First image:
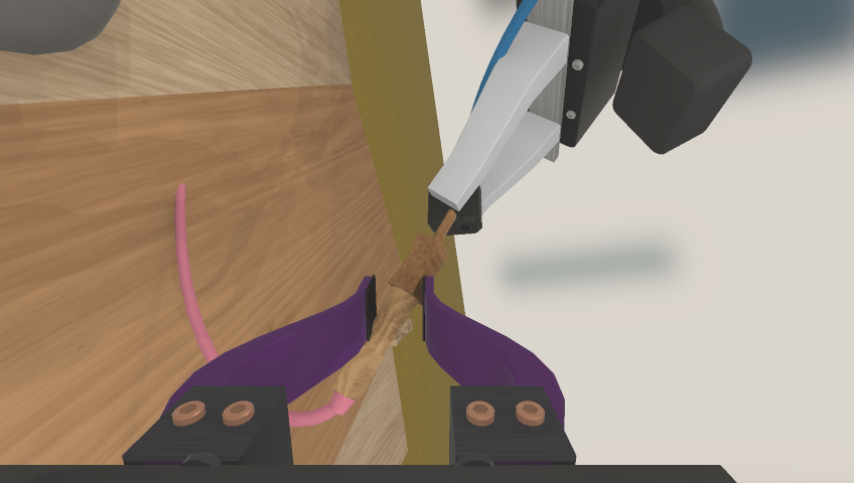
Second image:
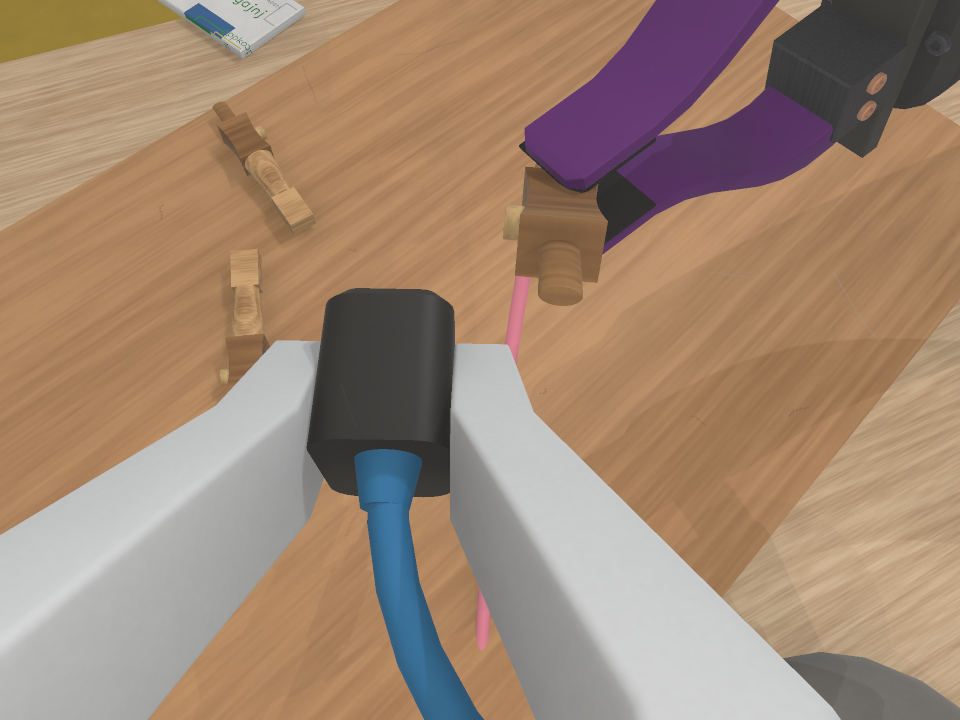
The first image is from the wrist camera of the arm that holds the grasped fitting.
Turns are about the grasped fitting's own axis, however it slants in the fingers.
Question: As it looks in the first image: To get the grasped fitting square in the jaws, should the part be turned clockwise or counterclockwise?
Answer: Clockwise
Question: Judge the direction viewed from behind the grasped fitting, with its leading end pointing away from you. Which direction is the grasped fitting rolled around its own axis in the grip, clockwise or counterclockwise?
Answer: Counterclockwise
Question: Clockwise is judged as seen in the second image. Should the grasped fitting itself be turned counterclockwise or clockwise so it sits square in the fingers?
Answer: Counterclockwise
